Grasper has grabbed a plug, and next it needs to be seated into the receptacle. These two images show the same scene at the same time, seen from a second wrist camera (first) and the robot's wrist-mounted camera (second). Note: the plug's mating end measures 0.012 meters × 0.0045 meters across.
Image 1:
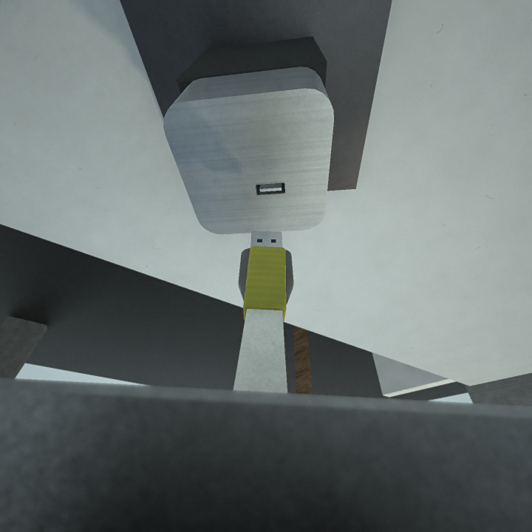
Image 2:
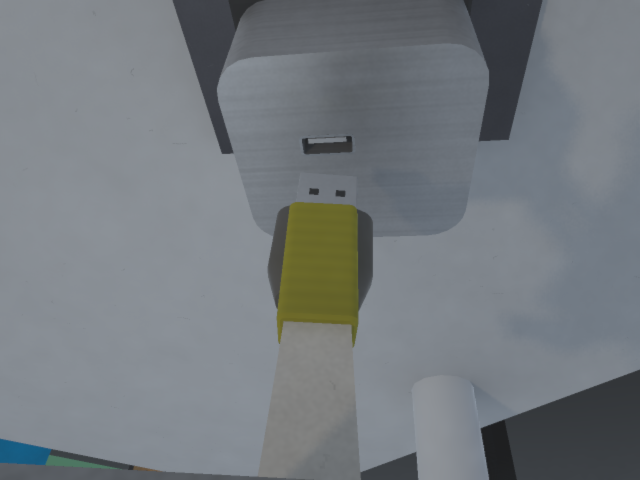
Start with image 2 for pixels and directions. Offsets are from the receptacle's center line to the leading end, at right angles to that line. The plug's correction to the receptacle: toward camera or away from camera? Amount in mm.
Away from camera, 7 mm.
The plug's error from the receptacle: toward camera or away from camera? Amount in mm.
Toward camera, 7 mm.
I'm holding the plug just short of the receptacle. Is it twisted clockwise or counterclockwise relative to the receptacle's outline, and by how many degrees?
Clockwise, 8 degrees.
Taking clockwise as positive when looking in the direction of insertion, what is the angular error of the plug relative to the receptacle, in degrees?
8°
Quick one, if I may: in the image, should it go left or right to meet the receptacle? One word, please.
left
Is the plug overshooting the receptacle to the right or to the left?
right
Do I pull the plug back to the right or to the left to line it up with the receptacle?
left
